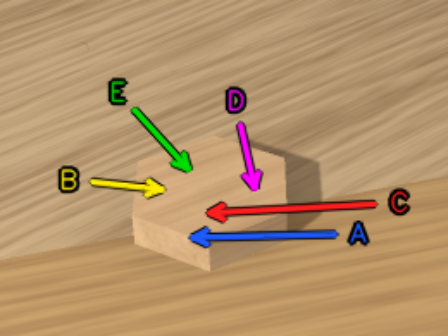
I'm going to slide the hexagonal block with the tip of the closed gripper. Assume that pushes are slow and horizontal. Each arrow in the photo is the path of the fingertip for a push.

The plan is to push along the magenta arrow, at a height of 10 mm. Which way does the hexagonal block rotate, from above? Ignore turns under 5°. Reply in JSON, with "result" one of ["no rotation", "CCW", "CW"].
{"result": "CW"}
